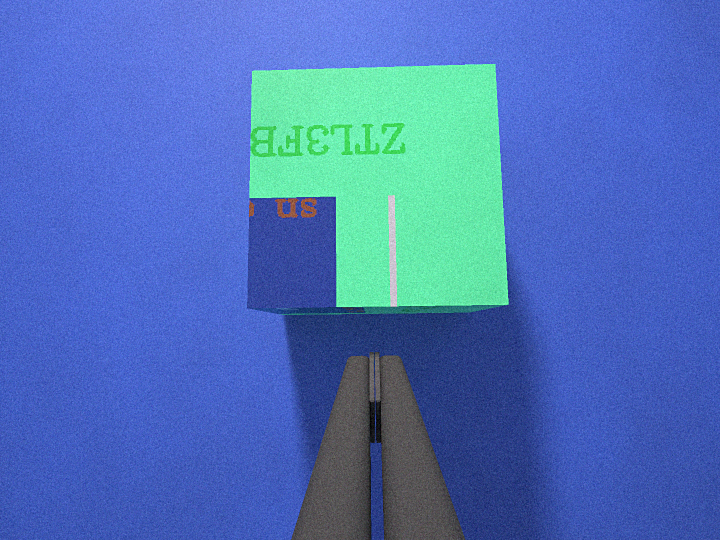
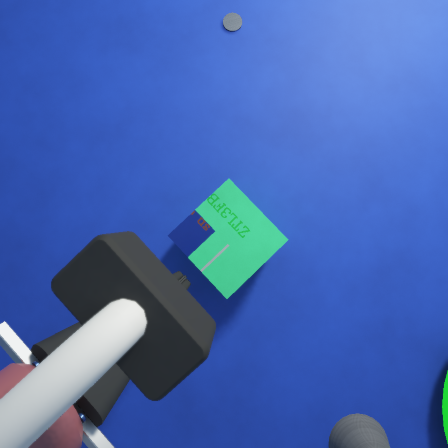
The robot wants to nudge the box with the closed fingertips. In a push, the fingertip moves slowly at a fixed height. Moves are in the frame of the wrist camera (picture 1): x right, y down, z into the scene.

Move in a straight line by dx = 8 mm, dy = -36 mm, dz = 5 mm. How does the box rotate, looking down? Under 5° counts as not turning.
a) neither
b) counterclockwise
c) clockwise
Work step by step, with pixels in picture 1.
The push goes from (374, 372) to (400, 249).
In picture 1, it goes mostly up.
The center of mass is at (374, 206). Projected to the push's height, it's at (374, 196).
The push's line passes right of the center of mass.
Pushing up, right of the center of mass, turns it counterclockwise.
Answer: b
